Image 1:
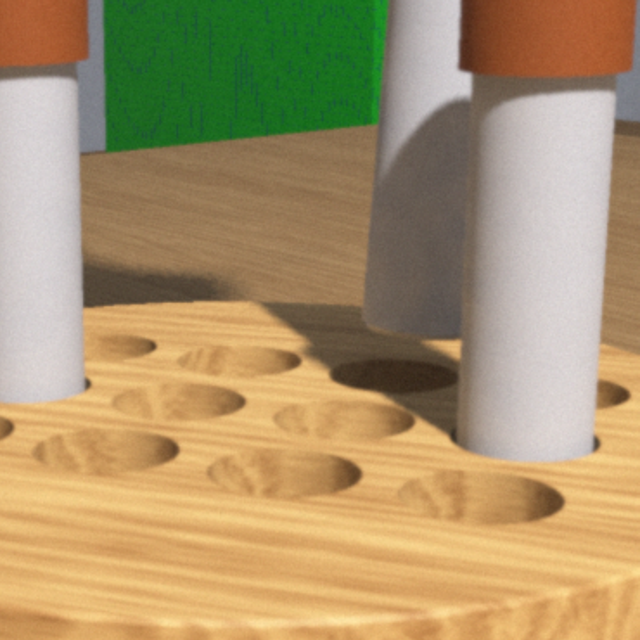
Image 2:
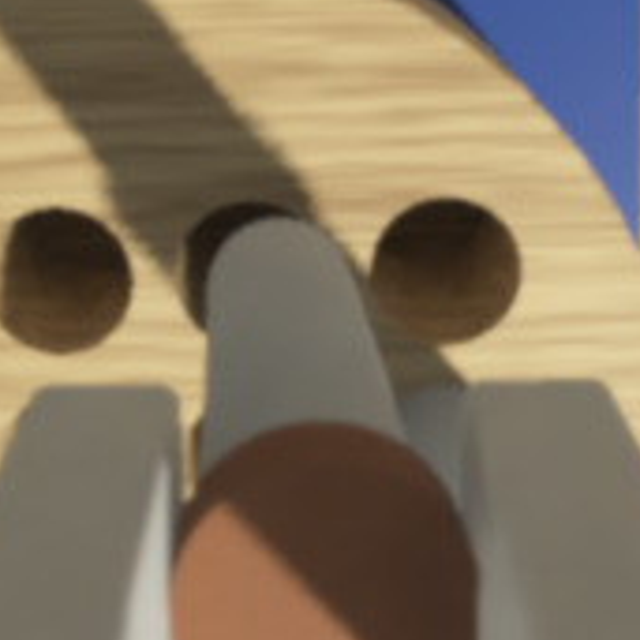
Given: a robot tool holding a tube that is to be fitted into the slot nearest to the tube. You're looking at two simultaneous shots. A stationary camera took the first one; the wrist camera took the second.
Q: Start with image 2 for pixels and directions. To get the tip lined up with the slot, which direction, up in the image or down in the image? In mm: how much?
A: down, 0.4 mm
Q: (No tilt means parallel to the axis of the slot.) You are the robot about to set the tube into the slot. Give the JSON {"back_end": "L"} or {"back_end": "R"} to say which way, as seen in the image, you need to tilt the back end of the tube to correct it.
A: {"back_end": "L"}
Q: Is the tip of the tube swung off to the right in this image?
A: No.
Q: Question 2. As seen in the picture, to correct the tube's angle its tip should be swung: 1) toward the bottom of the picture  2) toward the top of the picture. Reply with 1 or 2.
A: 2
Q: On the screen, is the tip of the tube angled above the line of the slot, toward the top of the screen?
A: No
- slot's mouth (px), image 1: (393, 375)
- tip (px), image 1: (420, 328)
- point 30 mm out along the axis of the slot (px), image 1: (399, 168)
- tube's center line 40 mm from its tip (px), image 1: (447, 42)
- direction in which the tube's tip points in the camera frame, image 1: [-0.04, 0.96, 0.27]
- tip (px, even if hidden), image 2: (279, 287)
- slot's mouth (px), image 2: (251, 276)
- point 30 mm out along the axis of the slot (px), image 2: (241, 344)
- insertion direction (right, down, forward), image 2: [-0.05, -0.25, 0.97]
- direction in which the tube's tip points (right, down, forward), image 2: [-0.10, -0.22, 0.97]
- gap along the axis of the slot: 7.2 mm
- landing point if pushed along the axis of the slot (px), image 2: (280, 273)
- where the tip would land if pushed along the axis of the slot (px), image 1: (418, 377)
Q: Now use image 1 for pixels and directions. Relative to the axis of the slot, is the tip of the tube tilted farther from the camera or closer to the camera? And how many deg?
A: closer, 1.4 deg
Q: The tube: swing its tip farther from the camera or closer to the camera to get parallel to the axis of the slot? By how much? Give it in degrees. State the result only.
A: farther, 1.4 deg
